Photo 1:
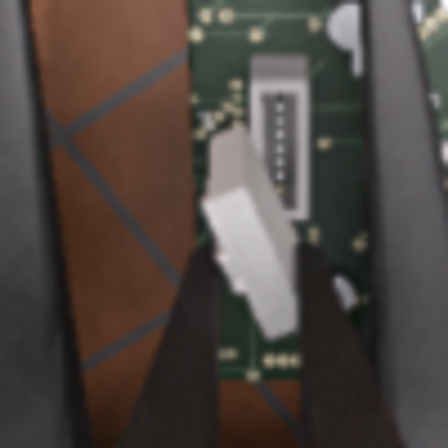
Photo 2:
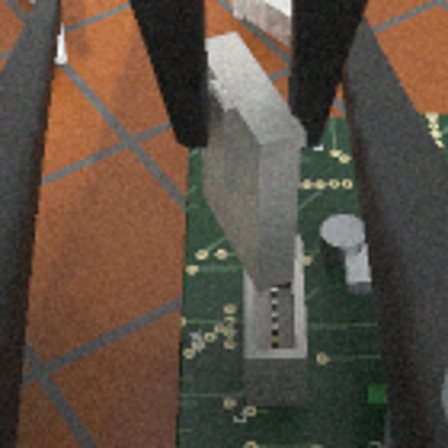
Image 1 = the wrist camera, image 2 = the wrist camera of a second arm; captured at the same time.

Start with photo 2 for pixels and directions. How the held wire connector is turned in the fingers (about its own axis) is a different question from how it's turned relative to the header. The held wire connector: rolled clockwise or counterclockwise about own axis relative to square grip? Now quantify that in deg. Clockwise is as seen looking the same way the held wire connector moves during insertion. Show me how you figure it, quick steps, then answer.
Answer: Across its leading end, its midline runs from (229, 243) to (264, 233)
Square in the fingers, that would run from (228, 238) to (266, 238)
So it's rolled about 22° counterclockwise
So: counterclockwise, 22°
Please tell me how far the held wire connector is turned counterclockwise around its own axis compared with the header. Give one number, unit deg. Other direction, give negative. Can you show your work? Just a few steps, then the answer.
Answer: Across its leading end, its midline runs from (229, 243) to (264, 233)
Matched to the header, that would run from (228, 238) to (266, 238)
So it's rolled about 22° counterclockwise
So: 22
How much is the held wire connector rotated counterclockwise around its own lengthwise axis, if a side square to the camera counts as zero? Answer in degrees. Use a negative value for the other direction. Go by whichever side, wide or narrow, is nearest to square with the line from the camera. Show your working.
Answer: Across its leading end, its midline runs from (229, 243) to (264, 233)
Square to the camera, that would run from (228, 238) to (266, 238)
So it's rolled about 23° counterclockwise
So: 23
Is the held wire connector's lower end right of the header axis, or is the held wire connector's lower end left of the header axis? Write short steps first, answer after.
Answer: Leading end at (247, 238), header at (274, 294)
Gap along the axis ≈ 10.8 mm
Pushed straight in, it lands at (249, 295)
Its miss has a component of 24.8 px left
Scale that way ≈ 8.01 px/mm
Offset = 24.8 / 8.01 = 3.1 mm
So: left
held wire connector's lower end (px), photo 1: (255, 187)
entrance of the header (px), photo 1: (279, 153)
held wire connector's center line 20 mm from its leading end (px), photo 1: (256, 253)
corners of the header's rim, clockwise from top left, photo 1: (260, 92), (297, 92), (298, 211), (262, 211)
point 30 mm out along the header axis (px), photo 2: (271, 117)
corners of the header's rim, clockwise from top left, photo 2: (254, 243), (291, 242), (295, 348), (255, 349)
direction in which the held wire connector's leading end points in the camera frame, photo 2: [0.01, 0.82, 0.57]
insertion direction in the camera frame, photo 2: [0.04, 0.80, 0.59]
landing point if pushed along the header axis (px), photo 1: (256, 154)
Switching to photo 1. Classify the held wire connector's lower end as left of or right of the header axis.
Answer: left
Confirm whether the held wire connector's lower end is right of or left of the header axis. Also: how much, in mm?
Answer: left, 3.1 mm
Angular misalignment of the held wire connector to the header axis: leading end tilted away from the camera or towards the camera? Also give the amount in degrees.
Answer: away, 2°
